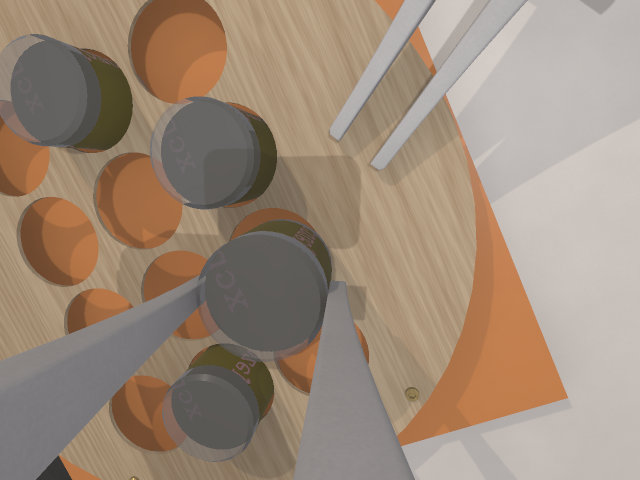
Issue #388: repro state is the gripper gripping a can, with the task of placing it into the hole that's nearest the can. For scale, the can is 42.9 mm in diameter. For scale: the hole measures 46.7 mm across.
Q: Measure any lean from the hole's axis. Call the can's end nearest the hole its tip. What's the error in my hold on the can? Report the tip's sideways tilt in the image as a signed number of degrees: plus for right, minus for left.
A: -5.2°
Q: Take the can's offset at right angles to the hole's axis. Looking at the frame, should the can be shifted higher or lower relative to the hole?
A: Higher
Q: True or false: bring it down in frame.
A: False
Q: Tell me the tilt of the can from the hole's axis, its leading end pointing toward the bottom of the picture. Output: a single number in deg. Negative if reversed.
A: +1.3
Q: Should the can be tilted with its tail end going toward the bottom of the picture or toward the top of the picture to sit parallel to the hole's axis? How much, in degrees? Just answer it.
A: Down, 1.3°
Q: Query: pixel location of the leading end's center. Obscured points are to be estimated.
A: (284, 266)
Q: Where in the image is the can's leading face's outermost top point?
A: (283, 223)
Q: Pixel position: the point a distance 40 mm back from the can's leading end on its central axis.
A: (265, 293)
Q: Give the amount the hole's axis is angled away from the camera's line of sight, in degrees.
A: 20.2°
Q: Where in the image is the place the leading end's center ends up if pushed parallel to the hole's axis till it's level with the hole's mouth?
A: (288, 262)
